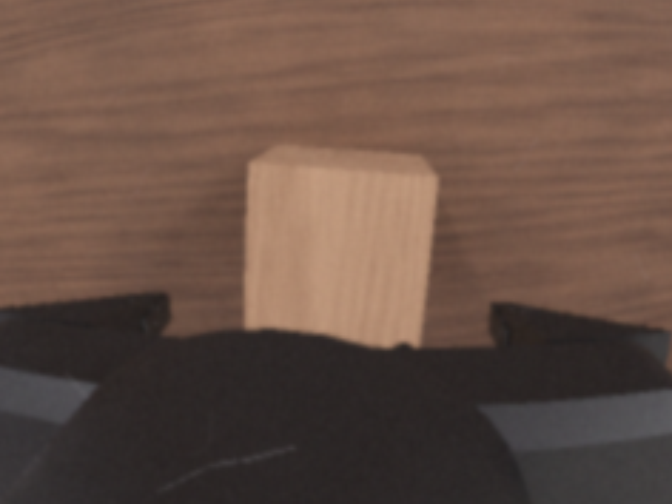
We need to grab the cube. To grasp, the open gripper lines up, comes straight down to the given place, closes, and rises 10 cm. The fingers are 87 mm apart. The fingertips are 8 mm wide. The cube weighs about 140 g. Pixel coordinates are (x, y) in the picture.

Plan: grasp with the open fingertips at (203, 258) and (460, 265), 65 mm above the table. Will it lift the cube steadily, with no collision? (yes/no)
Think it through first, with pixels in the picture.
Way in: clear.
Between the pads: nothing. They close 3 mm short of it.
Answer: no
